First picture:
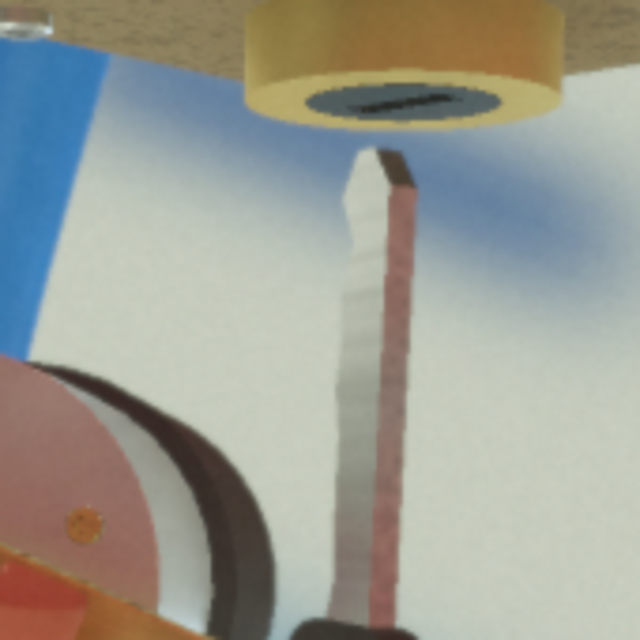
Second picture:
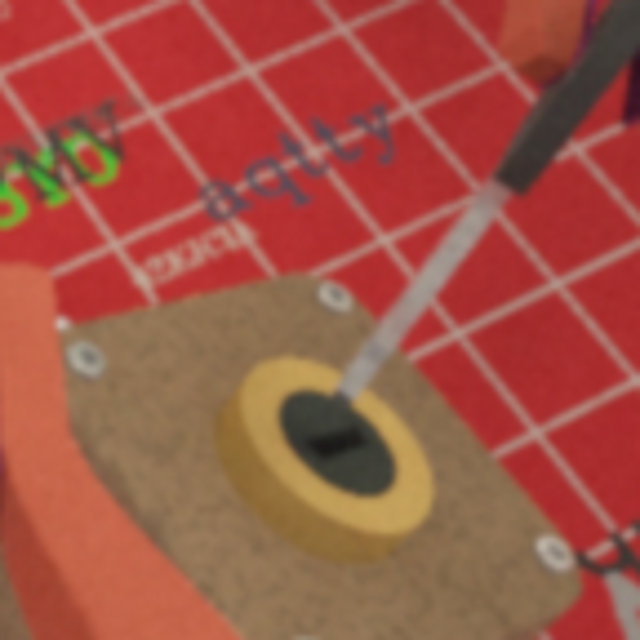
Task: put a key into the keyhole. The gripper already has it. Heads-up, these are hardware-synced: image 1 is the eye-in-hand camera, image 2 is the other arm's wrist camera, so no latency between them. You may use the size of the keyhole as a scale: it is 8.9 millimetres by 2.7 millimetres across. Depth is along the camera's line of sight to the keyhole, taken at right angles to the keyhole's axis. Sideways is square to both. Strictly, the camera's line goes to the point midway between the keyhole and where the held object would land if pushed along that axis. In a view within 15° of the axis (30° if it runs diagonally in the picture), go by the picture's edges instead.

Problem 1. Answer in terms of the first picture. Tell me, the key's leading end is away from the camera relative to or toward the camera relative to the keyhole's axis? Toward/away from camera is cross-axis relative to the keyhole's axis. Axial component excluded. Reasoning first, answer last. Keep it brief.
The first picture: tip at (379, 151), keyhole at (403, 103)
The second picture: tip at (341, 396), keyhole at (337, 442)
Let g be the gap along the axis, d the offset away from the first picture's camera, and s the offset to the right in the first picture
s ≈ -1.7 mm
In the first picture it looks 3.3 mm out along the axis: 0.98 g + 0.18 d = 3.3
In the second picture it looks 4.0 mm out along the axis: 0.82 g - 0.49 d + 0.3 s = 4.0
Solving: g = 3.9 mm, d = -2.7 mm
=> toward
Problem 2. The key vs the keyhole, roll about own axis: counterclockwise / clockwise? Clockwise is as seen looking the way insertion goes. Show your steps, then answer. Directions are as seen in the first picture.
Across its tip, its midline runs from (366, 150) to (393, 153)
Matched to the keyhole, that would run from (370, 149) to (389, 154)
So it's rolled about 25° counterclockwise
=> counterclockwise
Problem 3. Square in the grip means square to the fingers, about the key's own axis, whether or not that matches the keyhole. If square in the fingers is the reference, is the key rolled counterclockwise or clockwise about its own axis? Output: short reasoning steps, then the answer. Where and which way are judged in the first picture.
Across its tip, its midline runs from (366, 150) to (393, 153)
Square in the fingers, that would run from (364, 151) to (395, 152)
So it's rolled about 25° clockwise
=> clockwise
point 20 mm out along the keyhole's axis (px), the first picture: (401, 380)
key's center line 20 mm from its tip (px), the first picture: (366, 433)
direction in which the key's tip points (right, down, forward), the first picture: [0.05, -1.00, -0.07]
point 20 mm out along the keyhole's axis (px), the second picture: (445, 319)
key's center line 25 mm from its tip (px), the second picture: (468, 227)
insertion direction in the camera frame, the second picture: [-0.40, 0.70, 0.59]
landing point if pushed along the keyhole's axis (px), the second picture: (321, 419)
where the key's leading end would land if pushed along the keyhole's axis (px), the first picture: (380, 96)
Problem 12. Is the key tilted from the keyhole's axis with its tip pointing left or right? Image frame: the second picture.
right
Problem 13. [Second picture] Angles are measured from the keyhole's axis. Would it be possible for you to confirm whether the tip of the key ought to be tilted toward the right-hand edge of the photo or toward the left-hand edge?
It ought to be tilted toward the left-hand edge.
